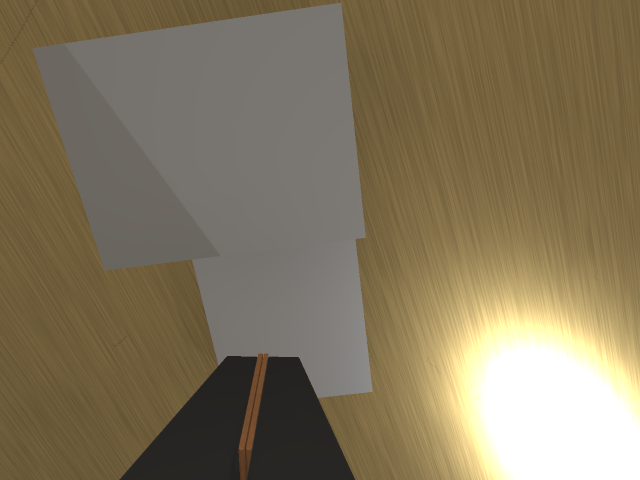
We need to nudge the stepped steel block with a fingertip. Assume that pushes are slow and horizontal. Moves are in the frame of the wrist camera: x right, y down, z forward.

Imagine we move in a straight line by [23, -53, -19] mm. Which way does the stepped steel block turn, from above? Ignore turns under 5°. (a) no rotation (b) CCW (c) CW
b

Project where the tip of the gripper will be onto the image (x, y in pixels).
[389, 109]

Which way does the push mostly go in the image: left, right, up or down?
up

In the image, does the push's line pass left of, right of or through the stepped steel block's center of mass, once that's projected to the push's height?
Right of it
